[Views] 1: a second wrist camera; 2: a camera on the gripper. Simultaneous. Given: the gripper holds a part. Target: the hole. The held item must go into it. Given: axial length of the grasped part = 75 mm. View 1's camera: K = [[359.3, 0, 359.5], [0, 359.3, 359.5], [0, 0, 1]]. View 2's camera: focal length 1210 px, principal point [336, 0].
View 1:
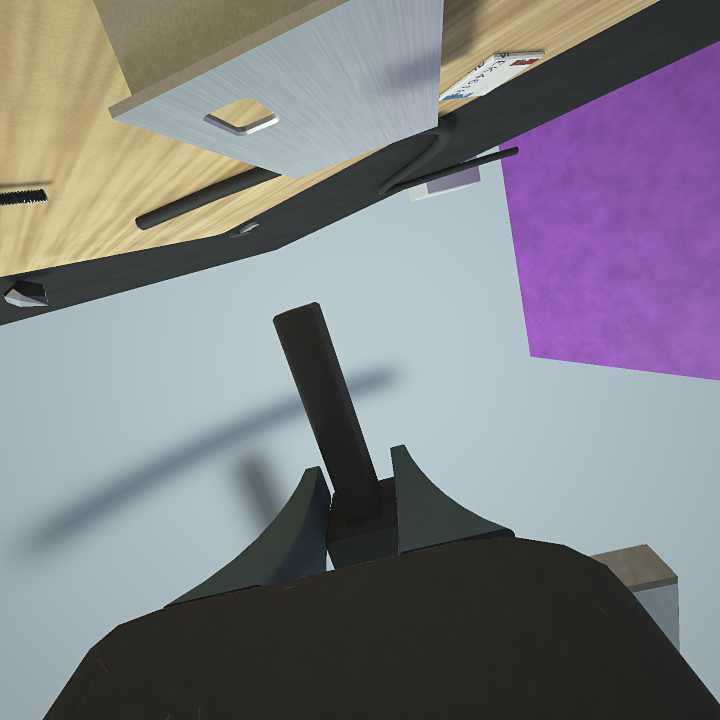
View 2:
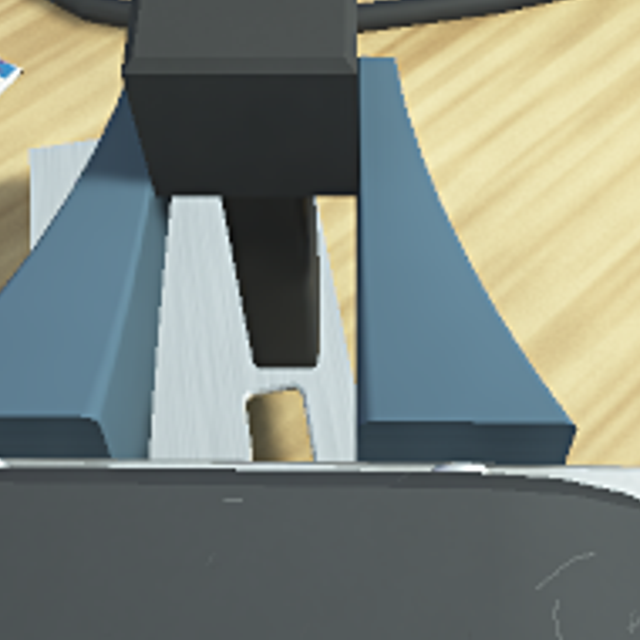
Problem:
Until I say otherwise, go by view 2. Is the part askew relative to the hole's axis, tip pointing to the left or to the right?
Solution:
Right
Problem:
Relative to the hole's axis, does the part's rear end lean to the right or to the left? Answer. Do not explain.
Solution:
Left
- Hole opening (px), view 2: [279, 431]
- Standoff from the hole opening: 38.0 mm
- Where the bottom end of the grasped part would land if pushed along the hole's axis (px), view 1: [232, 122]
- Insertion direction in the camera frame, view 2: [-0.01, 0.67, 0.74]
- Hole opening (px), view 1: [244, 119]
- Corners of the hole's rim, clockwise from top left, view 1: [202, 118], [247, 97], [279, 119], [241, 136]
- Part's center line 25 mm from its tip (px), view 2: [277, 237]
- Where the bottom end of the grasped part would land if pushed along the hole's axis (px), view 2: [293, 434]
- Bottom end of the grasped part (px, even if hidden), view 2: [287, 321]
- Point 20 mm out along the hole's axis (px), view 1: [279, 223]
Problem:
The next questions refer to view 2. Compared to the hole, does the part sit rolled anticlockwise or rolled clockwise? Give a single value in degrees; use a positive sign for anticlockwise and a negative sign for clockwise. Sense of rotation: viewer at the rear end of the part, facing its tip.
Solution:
-11
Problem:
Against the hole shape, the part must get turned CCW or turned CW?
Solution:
CCW
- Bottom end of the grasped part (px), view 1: [296, 308]
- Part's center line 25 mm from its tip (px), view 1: [331, 408]
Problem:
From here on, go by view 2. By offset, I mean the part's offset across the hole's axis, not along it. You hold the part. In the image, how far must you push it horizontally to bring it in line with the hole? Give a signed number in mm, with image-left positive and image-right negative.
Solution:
+2.3 mm
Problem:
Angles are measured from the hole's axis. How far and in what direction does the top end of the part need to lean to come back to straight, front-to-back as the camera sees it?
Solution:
4° away from the camera
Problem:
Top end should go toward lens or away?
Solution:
away
